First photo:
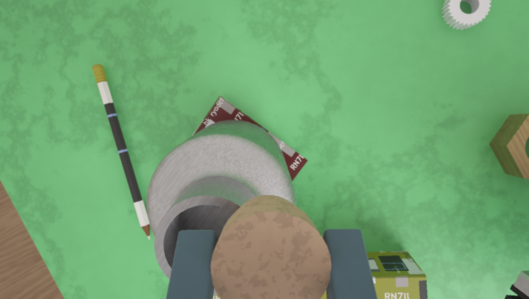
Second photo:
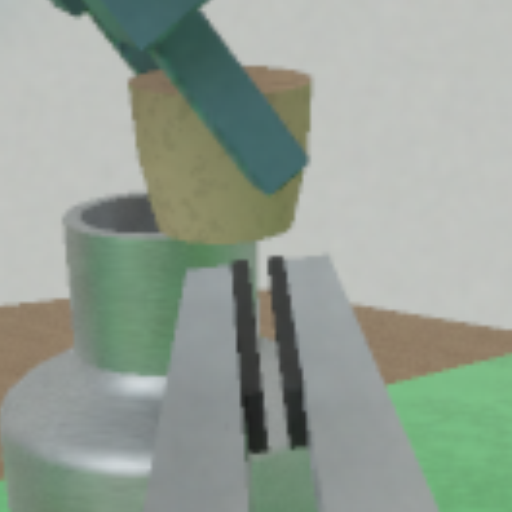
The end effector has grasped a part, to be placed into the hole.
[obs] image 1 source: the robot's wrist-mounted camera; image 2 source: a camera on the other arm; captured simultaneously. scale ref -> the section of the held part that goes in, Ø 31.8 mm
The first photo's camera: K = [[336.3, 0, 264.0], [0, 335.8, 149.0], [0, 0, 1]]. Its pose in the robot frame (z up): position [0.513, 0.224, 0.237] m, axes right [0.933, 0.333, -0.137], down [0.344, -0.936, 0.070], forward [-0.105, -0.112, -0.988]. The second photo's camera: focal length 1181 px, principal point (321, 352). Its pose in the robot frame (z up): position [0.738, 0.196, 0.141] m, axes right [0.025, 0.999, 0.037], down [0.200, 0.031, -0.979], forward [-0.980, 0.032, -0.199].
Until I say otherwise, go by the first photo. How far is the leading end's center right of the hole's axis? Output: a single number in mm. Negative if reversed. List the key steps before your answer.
Leading end at (267, 229), hole at (207, 247)
Gap along the axis ≈ 2.2 mm
Pushed straight in, it lands at (267, 226)
Its miss has a component of 55.9 px right
Scale that way ≈ 2.73 px/mm
Offset = 55.9 / 2.73 = 20.5 mm
Answer: 20.5

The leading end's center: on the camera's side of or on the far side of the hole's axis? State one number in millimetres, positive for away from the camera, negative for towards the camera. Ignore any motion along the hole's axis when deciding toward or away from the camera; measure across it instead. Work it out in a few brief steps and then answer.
The first photo: leading end at (267, 229), hole at (207, 247)
The second photo: leading end at (225, 224), hole at (160, 212)
Let g be the gap along the axis, d the offset away from the first photo's camera, and s the offset to the right in the first photo
s ≈ 20.5 mm
In the first photo it looks -12.0 mm out along the axis: 0.46 g + 0.87 d - 0.15 s = -12.0
In the second photo it looks -2.8 mm out along the axis: 0.97 g - 0.01 d - 0.25 s = -2.8
Solving: g = 2.3 mm, d = -11.5 mm
Answer: -11.5
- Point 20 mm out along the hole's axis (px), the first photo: (197, 276)
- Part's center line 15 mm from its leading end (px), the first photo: (269, 248)
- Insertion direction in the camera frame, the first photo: [-0.01, -0.17, 0.98]
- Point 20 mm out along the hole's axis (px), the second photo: (154, 115)
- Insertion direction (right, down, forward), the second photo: [0.01, 0.93, 0.36]
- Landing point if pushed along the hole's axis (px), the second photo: (226, 235)
